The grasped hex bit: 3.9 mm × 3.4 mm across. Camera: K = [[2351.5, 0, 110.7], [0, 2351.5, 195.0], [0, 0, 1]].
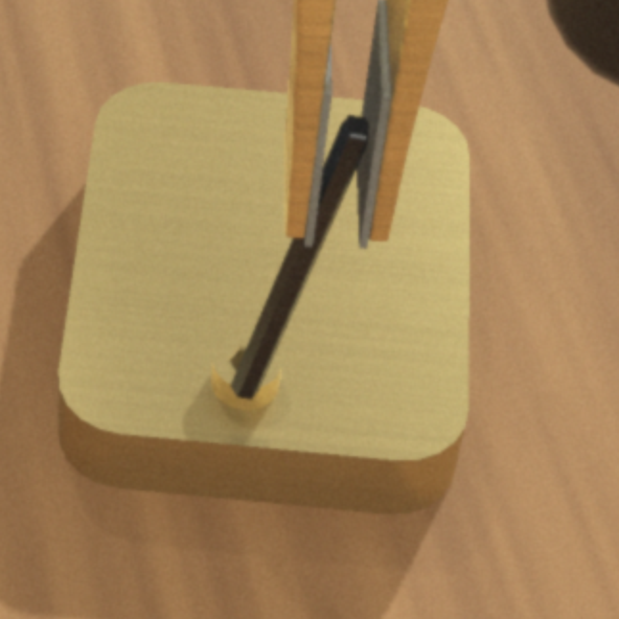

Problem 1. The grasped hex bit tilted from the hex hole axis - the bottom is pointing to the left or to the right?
left
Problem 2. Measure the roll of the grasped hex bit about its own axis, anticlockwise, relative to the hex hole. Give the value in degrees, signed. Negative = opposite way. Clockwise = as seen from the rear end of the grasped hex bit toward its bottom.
3
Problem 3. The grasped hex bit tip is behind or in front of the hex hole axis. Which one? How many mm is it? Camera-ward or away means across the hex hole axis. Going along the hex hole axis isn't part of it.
6.2 mm in front
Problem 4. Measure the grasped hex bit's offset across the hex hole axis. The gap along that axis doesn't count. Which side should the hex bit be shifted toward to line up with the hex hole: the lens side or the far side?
the far side
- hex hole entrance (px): [247, 360]
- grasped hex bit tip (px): [244, 389]
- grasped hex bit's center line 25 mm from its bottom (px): [294, 272]
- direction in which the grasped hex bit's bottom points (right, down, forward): [-0.20, 0.63, 0.75]
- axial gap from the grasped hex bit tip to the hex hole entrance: 1.9 mm
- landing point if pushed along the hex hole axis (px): [243, 398]
